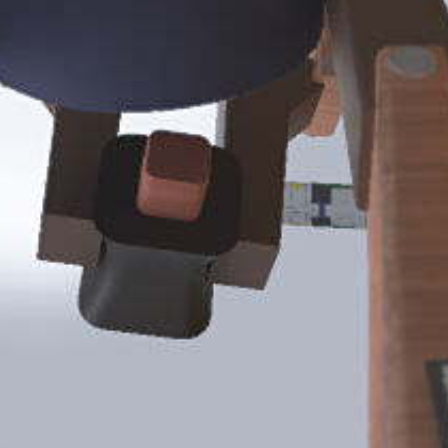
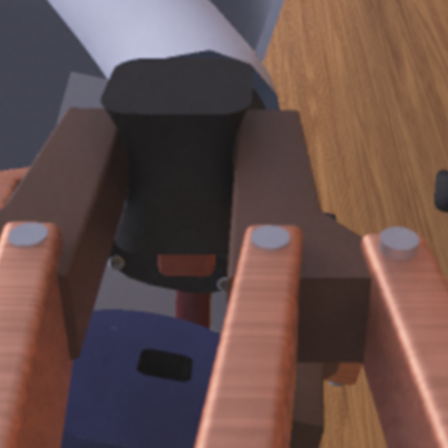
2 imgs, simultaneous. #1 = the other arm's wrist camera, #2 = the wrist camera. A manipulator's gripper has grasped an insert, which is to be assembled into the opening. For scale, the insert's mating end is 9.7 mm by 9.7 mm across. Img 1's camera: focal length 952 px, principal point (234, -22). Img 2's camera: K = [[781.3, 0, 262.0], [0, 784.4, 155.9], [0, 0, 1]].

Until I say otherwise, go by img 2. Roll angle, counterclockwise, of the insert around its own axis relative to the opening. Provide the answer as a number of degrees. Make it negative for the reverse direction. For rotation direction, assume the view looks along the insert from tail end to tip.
0
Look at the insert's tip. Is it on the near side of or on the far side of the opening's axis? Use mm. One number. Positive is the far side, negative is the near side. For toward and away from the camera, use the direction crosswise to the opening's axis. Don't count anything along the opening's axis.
-2
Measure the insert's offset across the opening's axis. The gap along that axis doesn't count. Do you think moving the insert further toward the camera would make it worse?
Yes
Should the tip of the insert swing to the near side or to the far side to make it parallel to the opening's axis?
near side
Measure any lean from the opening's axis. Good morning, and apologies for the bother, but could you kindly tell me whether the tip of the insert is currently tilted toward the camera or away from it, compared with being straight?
Away
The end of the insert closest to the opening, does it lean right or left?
It leans right.
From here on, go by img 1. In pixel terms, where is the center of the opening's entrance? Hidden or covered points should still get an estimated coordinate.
(171, 31)
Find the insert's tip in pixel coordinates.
(178, 156)
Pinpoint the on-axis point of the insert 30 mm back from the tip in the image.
(151, 265)
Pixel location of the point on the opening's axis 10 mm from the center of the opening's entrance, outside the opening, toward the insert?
(174, 94)
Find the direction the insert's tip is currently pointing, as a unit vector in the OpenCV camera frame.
[0.19, -0.74, -0.65]
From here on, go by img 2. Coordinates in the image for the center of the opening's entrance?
(165, 364)
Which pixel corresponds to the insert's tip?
(188, 259)
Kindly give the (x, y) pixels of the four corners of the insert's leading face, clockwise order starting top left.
(165, 244), (215, 244), (212, 276), (159, 275)
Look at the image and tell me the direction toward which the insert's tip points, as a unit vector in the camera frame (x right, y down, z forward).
[-0.01, 0.87, 0.50]
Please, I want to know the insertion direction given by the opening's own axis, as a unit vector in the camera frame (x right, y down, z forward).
[-0.22, 0.95, 0.22]
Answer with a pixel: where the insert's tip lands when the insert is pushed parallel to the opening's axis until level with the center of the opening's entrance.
(164, 370)
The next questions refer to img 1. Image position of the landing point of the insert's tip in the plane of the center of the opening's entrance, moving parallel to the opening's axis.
(172, 24)
